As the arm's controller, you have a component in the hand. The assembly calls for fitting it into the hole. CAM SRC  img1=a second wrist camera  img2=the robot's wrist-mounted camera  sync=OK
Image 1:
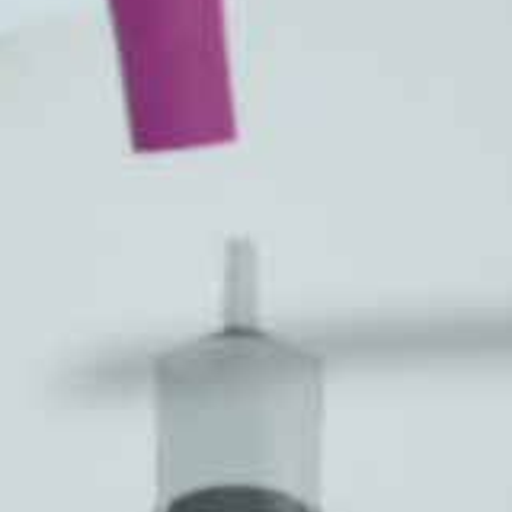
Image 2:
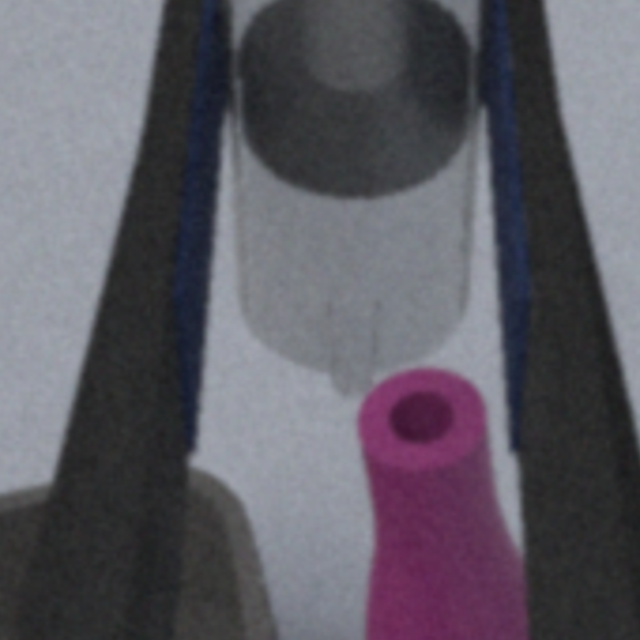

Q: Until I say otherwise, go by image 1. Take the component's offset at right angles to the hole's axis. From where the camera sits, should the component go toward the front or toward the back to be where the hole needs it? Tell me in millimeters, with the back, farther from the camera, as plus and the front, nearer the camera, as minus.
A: +4.3 mm

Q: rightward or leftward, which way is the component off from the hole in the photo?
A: rightward

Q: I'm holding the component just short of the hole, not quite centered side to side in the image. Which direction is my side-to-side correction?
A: Leftward.

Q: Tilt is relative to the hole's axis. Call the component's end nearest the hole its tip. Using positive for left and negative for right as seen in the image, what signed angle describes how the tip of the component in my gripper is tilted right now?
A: -8°

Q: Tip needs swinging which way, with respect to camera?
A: Toward the camera.

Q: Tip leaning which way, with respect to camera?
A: Away from the camera.
